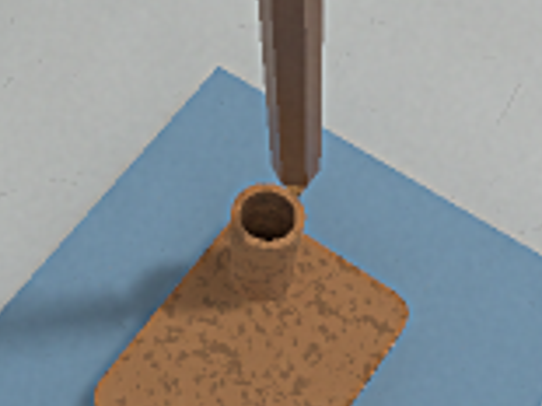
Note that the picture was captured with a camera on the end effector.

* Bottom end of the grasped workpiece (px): [296, 195]
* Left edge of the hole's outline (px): [240, 210]
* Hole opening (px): [267, 215]
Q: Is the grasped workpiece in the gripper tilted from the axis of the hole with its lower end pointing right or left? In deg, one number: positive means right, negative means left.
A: +6
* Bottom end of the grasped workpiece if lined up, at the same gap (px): [271, 192]
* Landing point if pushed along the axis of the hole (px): [292, 218]
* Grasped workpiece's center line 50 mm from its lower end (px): [293, 82]
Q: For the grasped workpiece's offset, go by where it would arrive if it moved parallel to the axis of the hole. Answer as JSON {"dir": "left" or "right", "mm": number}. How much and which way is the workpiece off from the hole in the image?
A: {"dir": "right", "mm": 5.9}
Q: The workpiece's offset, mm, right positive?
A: 5.9 mm
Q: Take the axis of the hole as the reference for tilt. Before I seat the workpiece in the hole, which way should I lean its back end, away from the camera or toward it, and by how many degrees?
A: Away from the camera, by 3 degrees.
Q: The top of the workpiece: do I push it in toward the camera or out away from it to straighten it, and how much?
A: Out away from the camera, 3 degrees
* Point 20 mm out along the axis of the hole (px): [273, 176]
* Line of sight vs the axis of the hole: 27°
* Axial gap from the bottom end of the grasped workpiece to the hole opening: 12.1 mm
